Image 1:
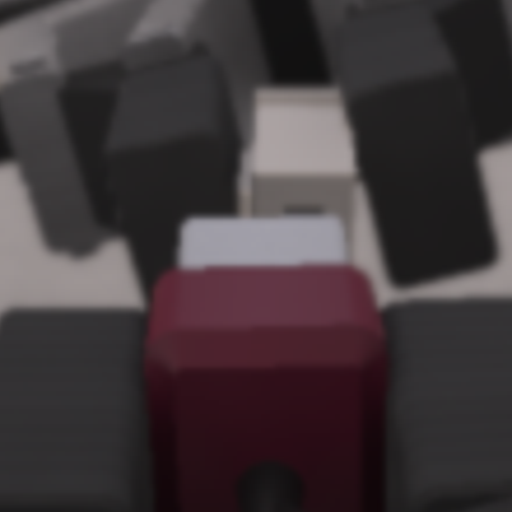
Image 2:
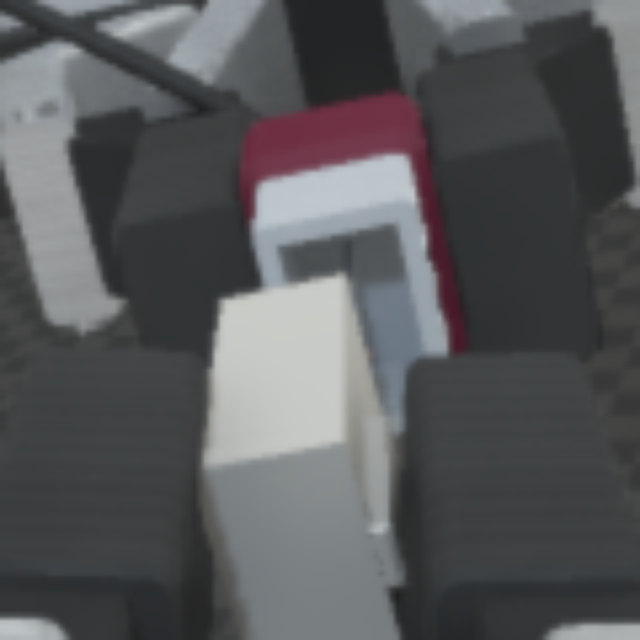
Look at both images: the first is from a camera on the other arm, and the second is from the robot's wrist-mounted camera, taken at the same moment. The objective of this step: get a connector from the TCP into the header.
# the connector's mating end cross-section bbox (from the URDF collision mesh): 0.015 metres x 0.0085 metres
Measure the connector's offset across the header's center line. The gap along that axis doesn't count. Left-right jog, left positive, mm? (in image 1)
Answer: 3.4 mm

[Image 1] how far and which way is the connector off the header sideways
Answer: 3.4 mm right

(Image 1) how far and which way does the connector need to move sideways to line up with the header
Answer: 3.4 mm left

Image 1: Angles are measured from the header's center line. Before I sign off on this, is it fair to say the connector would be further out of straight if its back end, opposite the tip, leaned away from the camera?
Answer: Yes

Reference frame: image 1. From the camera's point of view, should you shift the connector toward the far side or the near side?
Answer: The far side
